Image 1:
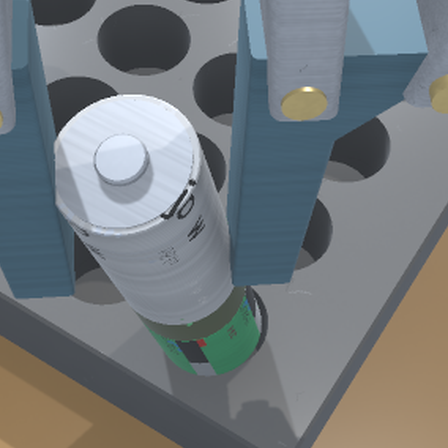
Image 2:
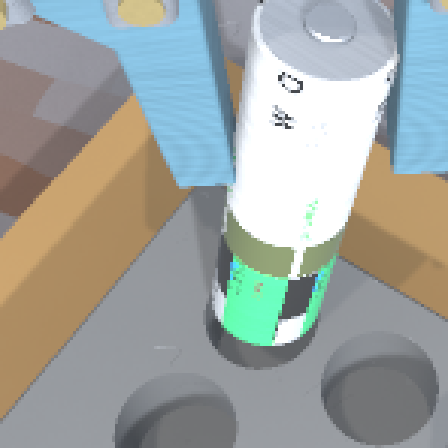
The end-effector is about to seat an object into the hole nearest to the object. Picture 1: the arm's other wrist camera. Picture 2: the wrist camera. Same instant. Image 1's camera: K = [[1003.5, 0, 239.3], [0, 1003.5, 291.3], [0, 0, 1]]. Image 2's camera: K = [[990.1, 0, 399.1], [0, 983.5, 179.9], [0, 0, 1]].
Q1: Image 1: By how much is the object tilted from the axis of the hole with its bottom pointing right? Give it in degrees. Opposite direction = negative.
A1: +10
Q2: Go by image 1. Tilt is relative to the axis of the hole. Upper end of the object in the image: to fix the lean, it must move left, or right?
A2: right
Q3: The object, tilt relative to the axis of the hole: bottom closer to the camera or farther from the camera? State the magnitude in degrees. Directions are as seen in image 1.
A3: farther, 9°
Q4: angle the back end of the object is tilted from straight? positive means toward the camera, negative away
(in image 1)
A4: +9°
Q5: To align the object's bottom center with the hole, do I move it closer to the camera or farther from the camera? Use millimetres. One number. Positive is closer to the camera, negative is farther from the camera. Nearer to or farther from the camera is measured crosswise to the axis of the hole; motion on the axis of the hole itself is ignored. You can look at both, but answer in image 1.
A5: -2.1
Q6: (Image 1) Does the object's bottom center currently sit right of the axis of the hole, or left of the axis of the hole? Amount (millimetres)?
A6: left, 0.6 mm
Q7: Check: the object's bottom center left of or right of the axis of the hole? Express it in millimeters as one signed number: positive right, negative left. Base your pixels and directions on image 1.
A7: -0.6
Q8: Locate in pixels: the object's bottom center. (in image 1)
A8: [210, 326]
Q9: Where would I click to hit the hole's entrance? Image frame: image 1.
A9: [213, 320]
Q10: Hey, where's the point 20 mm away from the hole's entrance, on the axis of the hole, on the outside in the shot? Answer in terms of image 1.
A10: [217, 265]
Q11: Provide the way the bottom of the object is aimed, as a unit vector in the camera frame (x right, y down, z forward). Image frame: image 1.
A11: [0.13, 0.32, 0.94]
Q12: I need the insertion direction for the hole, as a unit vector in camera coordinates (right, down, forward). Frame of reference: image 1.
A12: [-0.05, 0.47, 0.88]
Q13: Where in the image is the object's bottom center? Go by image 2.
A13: [266, 298]
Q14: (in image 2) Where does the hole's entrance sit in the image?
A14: [262, 314]
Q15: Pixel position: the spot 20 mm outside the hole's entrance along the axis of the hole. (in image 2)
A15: [252, 268]
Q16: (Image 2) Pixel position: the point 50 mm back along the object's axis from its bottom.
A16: [310, 109]
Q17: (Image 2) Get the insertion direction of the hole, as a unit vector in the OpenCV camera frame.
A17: [-0.05, 0.47, 0.88]
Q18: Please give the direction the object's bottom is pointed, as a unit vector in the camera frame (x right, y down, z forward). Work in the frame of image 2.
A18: [-0.22, 0.59, 0.78]
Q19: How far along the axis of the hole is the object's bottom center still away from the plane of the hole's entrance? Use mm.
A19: 2.1 mm
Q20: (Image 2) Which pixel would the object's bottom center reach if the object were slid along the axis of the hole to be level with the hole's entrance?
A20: [267, 302]
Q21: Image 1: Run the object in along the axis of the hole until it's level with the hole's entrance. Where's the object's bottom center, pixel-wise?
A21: [209, 331]
